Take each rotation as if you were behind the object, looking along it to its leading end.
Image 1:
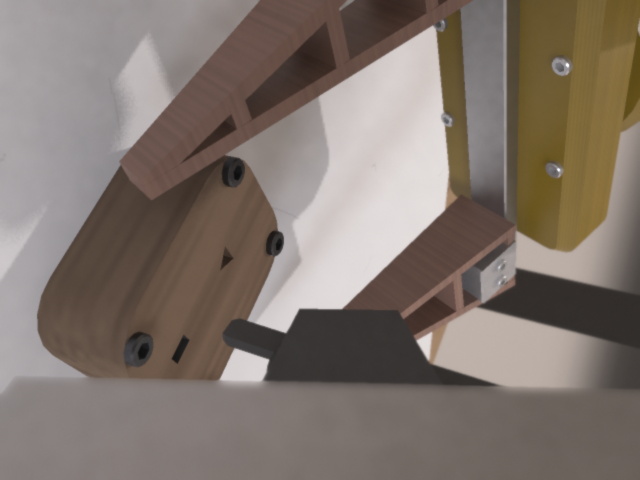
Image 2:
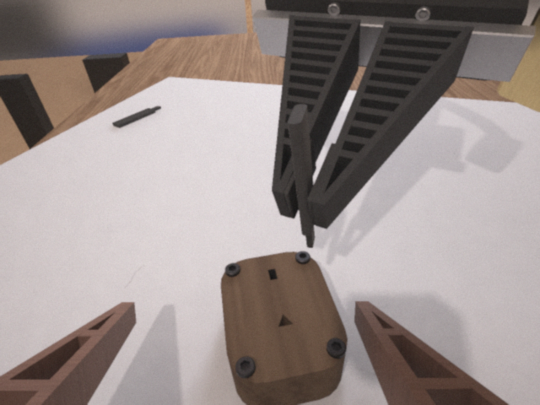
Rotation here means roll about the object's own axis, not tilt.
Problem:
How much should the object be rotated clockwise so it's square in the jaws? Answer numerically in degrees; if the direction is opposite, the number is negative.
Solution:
12
